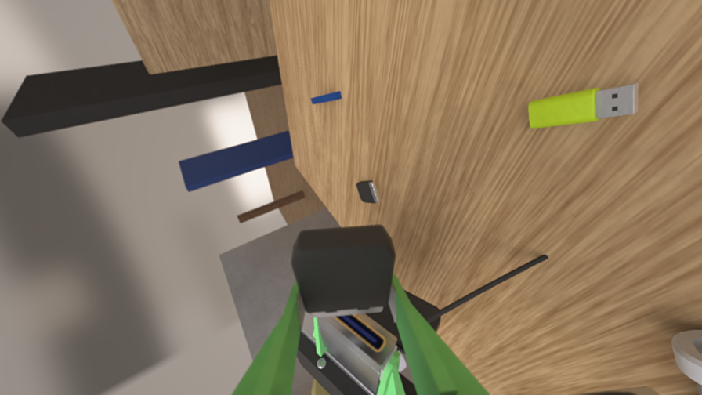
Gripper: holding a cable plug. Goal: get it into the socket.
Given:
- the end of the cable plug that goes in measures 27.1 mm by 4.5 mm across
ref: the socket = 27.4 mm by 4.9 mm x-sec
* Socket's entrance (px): x=353, y=323
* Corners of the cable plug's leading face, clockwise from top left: x=312, y=306, x=381, y=300, x=383, y=312, x=311, y=318
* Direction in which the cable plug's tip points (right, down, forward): [0.02, 0.75, 0.66]
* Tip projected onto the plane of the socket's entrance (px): x=348, y=322
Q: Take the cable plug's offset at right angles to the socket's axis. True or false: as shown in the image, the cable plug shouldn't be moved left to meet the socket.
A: True
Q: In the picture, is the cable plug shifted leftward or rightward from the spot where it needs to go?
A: It's shifted leftward.
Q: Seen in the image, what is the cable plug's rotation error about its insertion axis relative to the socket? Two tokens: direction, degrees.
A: anticlockwise 42.7
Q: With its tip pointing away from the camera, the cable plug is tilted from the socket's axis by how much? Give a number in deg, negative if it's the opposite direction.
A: 0.0
